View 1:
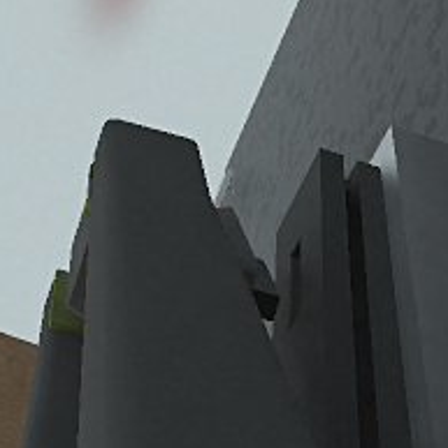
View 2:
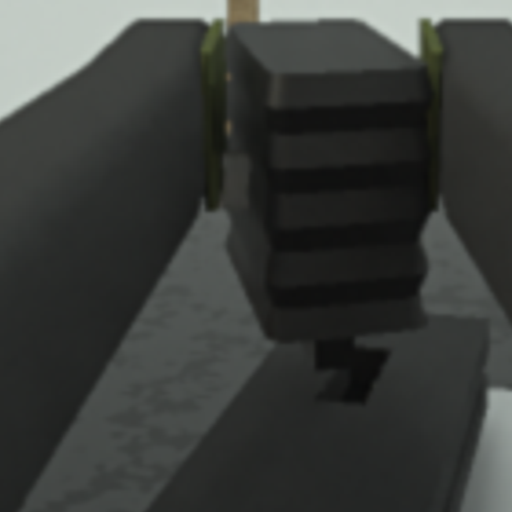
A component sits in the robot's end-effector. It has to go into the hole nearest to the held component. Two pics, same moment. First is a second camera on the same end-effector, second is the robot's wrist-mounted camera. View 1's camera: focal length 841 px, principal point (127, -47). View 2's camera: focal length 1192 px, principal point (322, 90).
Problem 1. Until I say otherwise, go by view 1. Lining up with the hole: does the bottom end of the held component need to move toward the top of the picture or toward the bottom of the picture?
Up

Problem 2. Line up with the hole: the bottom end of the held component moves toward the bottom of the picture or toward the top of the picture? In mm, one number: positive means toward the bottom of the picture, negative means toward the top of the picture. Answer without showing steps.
-2.6

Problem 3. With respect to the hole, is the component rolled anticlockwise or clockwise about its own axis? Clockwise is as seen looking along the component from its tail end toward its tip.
Anticlockwise

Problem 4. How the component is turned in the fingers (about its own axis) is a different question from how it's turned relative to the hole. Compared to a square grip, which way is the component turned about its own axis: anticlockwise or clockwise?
Anticlockwise

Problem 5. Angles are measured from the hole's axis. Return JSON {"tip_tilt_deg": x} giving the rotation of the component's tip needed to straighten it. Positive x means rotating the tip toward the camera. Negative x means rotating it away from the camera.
{"tip_tilt_deg": 4}

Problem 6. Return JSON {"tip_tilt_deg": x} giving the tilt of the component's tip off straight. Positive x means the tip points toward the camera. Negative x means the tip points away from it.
{"tip_tilt_deg": -4}

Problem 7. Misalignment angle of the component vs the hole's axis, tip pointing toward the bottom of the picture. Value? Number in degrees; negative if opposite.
-2

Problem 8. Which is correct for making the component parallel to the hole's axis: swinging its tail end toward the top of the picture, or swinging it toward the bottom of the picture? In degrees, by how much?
Up, 2°

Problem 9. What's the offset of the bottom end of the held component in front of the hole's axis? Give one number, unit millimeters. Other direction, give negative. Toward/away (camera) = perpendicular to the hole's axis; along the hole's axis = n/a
-3.8

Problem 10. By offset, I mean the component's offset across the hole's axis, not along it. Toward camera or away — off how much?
3.8 mm away from the camera.
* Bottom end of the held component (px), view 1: (268, 289)
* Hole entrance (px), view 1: (294, 281)
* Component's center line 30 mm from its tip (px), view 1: (105, 241)
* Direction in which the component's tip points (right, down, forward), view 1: [0.96, 0.29, 0.04]
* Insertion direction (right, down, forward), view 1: [0.95, 0.31, -0.04]
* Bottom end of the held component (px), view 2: (318, 340)
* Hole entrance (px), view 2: (355, 373)
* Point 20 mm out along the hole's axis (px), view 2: (356, 199)
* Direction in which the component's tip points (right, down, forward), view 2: [-0.01, 0.97, 0.24]
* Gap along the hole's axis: 3.1 mm
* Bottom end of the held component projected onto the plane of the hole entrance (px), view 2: (318, 367)
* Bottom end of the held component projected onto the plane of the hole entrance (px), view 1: (285, 295)

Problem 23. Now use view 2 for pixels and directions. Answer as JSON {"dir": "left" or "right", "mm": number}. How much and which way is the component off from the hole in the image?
{"dir": "left", "mm": 4.2}

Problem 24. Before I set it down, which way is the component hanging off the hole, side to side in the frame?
Left
